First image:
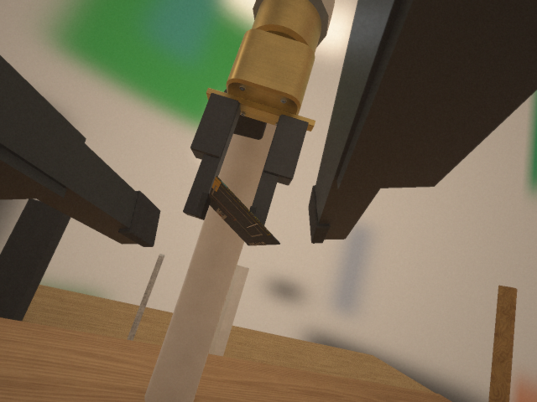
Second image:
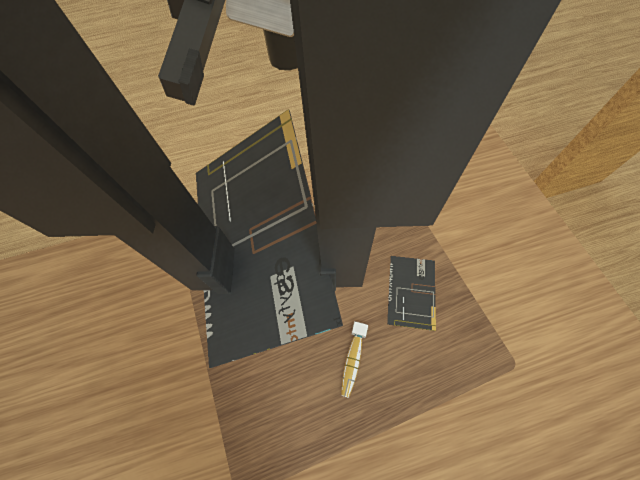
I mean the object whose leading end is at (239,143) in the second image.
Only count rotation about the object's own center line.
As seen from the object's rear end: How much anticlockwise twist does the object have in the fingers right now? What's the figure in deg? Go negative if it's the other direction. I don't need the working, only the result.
28
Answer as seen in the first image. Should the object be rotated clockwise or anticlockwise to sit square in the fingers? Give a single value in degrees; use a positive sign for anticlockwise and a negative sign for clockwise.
28
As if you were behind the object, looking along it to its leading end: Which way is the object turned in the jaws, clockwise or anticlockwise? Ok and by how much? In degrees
anticlockwise, 28 degrees
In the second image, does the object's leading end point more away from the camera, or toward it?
away
